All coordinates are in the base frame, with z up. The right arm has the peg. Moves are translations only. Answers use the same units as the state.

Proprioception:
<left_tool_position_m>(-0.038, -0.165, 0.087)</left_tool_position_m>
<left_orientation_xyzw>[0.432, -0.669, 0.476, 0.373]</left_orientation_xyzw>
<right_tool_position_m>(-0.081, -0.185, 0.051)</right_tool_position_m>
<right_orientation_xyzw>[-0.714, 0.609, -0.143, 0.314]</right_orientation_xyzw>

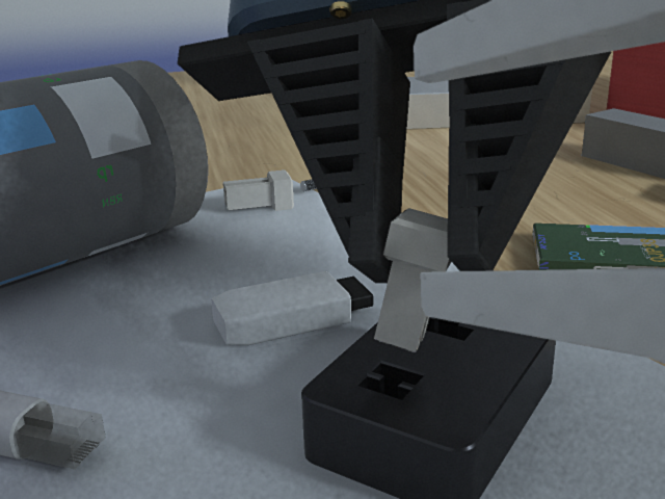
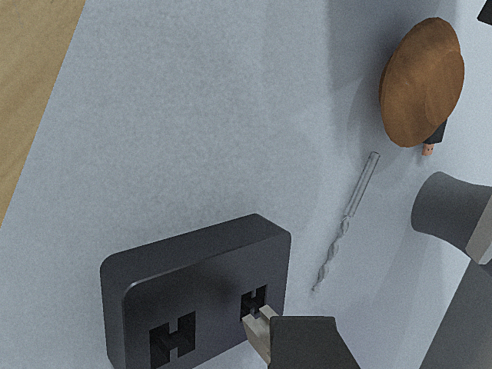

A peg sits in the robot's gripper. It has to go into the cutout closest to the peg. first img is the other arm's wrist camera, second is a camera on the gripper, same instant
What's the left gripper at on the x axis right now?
-0.038
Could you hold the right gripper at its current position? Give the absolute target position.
(-0.081, -0.185, 0.051)
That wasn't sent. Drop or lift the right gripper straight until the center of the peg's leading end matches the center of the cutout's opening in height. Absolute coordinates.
(-0.081, -0.185, 0.043)
